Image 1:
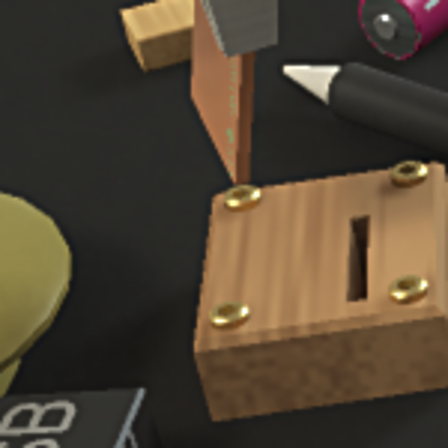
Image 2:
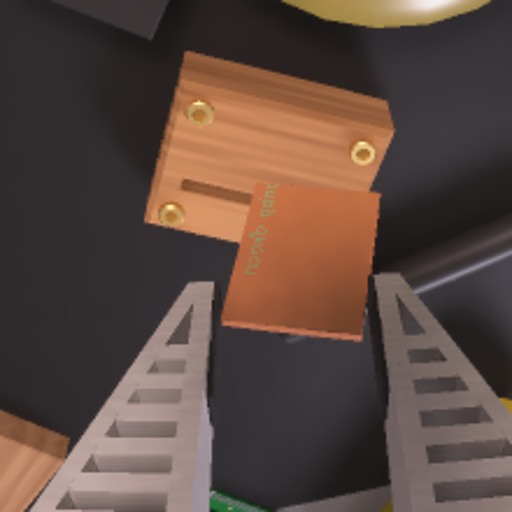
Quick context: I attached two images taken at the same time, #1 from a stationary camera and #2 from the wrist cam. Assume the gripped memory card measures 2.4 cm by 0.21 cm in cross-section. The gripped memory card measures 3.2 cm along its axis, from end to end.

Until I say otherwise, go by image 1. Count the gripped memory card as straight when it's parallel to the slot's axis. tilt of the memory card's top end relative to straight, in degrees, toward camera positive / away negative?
+9°

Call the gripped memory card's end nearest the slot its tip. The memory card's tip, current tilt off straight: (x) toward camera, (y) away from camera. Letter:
y

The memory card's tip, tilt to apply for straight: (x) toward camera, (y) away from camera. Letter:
x

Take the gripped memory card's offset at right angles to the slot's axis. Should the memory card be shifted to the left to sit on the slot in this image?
No

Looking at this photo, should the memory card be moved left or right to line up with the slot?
It should be moved right.

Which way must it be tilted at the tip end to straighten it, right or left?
right

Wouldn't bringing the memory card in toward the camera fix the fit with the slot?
Yes

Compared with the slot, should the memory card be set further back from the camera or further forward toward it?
Further forward

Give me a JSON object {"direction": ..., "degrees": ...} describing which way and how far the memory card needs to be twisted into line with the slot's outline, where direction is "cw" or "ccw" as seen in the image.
{"direction": "cw", "degrees": 19}
